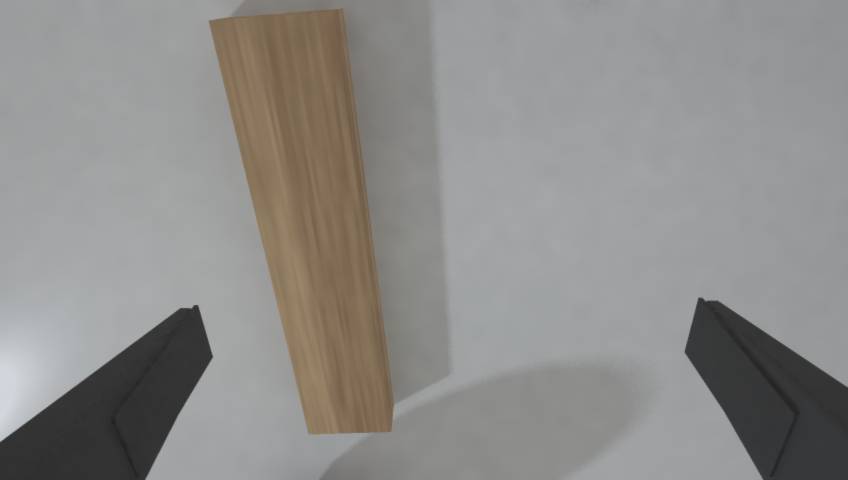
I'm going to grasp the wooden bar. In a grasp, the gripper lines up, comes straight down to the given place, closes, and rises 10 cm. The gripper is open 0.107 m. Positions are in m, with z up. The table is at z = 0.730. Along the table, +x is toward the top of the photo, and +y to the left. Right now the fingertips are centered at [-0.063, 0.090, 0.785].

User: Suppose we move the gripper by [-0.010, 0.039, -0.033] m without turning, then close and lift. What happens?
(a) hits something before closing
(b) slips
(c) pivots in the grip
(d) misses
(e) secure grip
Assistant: d

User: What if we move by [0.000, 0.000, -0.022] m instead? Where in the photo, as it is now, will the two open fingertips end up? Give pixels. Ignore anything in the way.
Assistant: [240, 279] and [651, 272]

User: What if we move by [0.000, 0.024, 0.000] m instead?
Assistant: [101, 329] and [580, 323]
